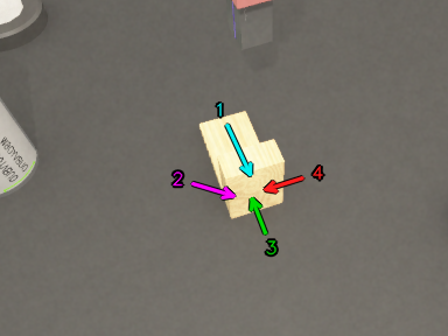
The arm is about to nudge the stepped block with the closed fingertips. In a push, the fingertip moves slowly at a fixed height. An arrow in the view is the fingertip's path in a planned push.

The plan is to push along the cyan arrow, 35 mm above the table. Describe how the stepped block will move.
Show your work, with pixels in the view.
The push goes from (227, 125) to (250, 174).
In the view, it goes mostly down.
The center of mass is at (245, 169). Projected to the push's height, it's at (244, 159).
The push's line passes through the center of mass.
Pushing down, through the center of mass, slides it with almost no turn.
Answer: It slides along with almost no turn.
